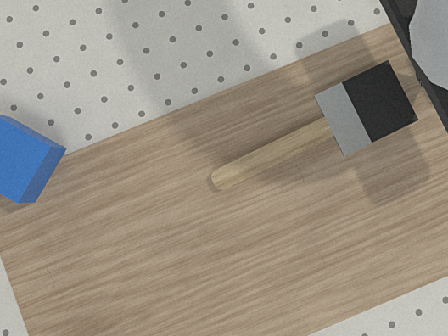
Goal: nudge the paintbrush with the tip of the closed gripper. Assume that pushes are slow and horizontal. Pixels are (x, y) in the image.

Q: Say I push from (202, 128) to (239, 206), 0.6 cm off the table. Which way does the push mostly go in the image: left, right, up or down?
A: down

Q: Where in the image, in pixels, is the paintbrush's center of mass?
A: (332, 124)

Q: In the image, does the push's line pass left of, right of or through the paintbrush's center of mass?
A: Left of it

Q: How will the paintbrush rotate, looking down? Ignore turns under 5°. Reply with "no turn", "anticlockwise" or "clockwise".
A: anticlockwise
